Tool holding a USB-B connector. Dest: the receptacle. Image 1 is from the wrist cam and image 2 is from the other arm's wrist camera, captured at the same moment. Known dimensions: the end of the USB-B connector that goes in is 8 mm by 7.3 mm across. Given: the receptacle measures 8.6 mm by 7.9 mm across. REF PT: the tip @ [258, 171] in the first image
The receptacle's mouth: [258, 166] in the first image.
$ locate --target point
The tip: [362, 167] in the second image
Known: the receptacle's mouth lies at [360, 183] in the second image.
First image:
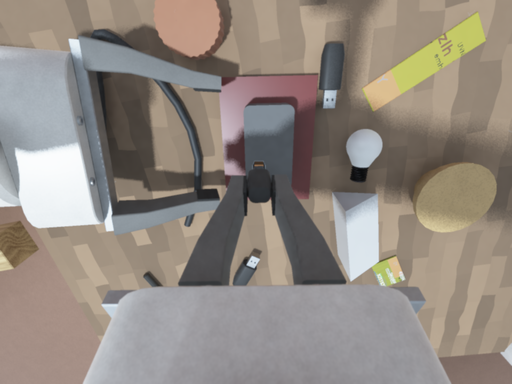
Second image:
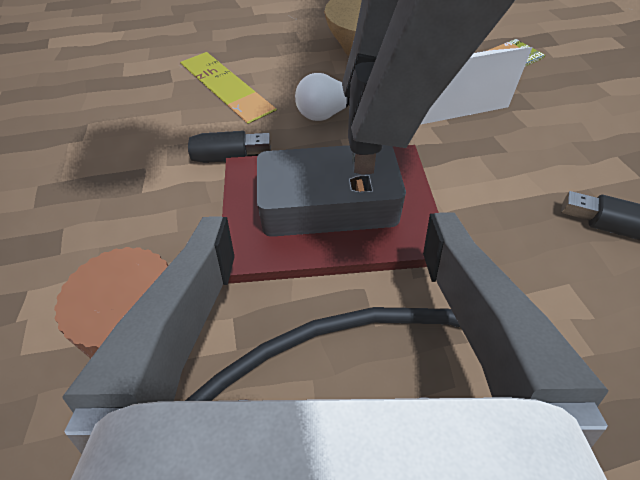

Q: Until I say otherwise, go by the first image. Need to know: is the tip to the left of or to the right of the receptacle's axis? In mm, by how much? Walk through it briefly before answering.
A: Tip at [258, 171], receptacle at [258, 166]
Gap along the axis ≈ 9.0 mm
Pushed straight in, it lands at [258, 166]
Its miss has a component of 0.3 px to the left
Scale that way ≈ 1.41 px/mm
Offset = 0.3 / 1.41 = 0.2 mm
Answer: Left, 0.2 mm
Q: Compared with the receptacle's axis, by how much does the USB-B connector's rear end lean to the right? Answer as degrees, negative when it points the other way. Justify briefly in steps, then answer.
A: Tip at [258, 171]
30 mm back along its center line: [259, 188]
If it were straight, that would be at [259, 188]
The difference has a component of 0.0 px to the right
At about 1.77 px/mm, that's 0.0 / 1.77 = 0.0 mm
Its rear end leans asin(0.0 / 30) = 0° that way
Answer: 0
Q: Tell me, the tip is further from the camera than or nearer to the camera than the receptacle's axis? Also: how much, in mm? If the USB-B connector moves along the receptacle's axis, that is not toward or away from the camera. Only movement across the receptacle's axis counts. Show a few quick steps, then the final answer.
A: The first image: tip at [258, 171], receptacle at [258, 166]
The second image: tip at [362, 167], receptacle at [360, 183]
Let g be the gap along the axis, d the offset away from the first image's camera, and s the offset to the right in the first image
s ≈ -0.2 mm
In the first image it looks 2.9 mm out along the axis: 0.31 g + 0.95 d = 2.9
In the second image it looks 6.2 mm out along the axis: 0.71 g + 0.16 d + 0.69 s = 6.2
Solving: g = 8.9 mm, d = 0.2 mm
Answer: Further, 0.2 mm
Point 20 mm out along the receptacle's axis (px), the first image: [259, 176]
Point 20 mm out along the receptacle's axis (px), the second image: [364, 144]
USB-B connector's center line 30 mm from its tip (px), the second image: [368, 98]
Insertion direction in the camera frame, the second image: [0.01, 0.60, 0.80]
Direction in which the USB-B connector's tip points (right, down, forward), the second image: [0.01, 0.60, 0.80]
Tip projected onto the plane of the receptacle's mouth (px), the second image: [361, 184]
